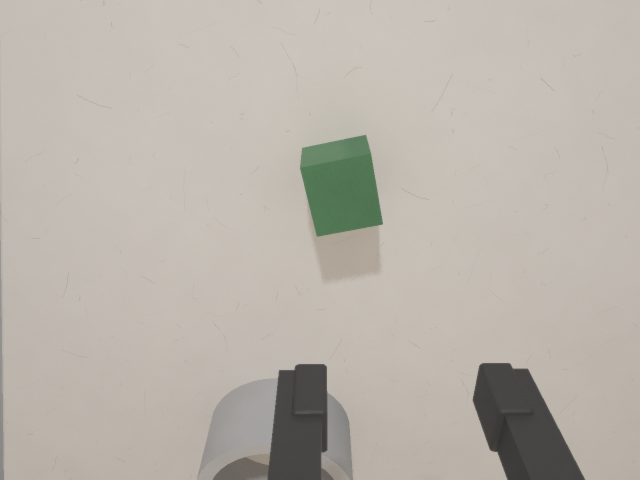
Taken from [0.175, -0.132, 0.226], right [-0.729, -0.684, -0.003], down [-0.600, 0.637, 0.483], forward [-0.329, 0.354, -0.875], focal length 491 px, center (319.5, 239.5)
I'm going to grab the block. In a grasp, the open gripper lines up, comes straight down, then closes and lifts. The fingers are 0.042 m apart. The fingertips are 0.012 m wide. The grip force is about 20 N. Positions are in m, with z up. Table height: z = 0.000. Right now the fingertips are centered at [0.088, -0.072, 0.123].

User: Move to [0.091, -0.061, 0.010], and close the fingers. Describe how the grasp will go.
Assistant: It slips out as the fingers close.

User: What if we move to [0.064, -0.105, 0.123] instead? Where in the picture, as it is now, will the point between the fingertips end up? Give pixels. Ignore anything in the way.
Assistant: [549, 362]

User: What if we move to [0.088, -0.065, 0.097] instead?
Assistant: [374, 335]
